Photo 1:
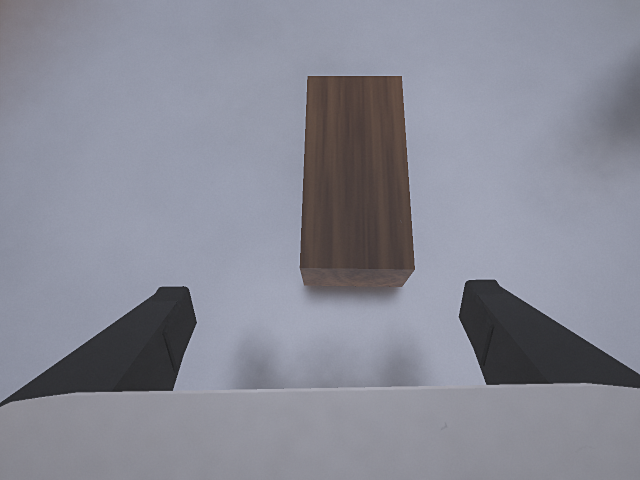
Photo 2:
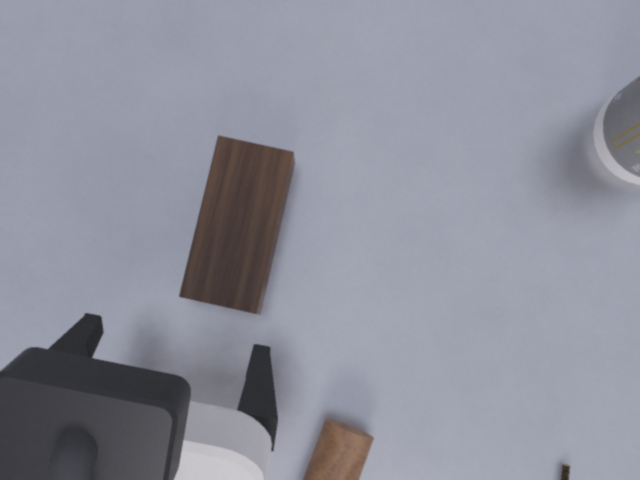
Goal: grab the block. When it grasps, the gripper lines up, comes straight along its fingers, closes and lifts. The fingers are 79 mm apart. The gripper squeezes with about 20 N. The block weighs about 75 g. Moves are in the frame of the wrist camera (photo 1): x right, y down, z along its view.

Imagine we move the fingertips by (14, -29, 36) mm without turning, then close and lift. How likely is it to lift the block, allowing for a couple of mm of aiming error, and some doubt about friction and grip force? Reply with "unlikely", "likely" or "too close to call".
unlikely

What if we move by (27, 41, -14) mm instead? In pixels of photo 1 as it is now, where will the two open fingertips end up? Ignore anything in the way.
(280, 472) and (585, 467)

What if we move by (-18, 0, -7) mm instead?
(119, 309) and (403, 303)

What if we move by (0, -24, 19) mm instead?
(211, 225) and (441, 219)

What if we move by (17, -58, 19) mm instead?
(261, 128) and (491, 122)
